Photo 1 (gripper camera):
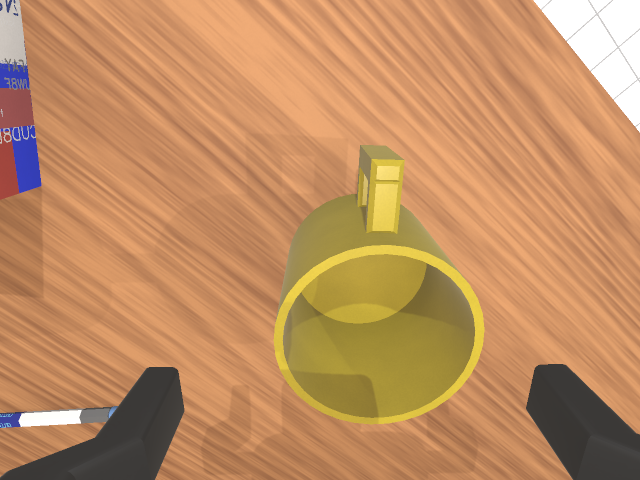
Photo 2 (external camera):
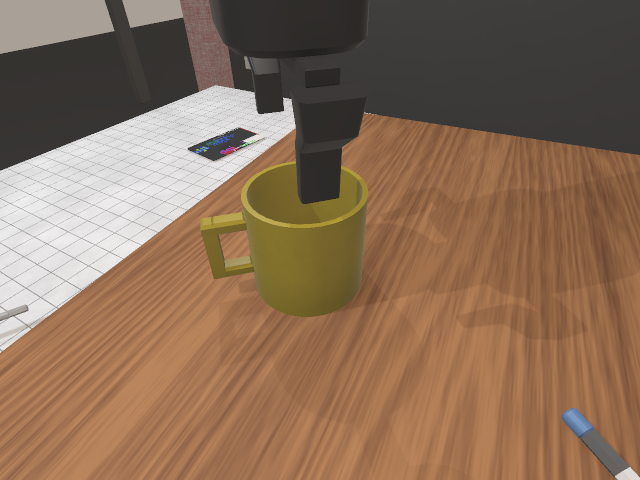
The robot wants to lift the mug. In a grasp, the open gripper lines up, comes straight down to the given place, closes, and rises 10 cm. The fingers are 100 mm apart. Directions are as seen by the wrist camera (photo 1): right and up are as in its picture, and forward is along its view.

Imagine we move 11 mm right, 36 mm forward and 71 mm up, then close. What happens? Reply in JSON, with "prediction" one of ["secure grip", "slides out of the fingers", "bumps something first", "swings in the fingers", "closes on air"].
{"prediction": "secure grip"}

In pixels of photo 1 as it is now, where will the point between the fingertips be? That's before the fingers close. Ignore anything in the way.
(377, 165)

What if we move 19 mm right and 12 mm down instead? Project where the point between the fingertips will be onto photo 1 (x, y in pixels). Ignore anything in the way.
(421, 433)

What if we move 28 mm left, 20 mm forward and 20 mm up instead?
(268, 308)

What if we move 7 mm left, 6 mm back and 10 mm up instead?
(331, 361)

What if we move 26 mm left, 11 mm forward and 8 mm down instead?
(271, 403)

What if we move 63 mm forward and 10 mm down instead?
(343, 359)

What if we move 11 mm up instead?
(355, 350)
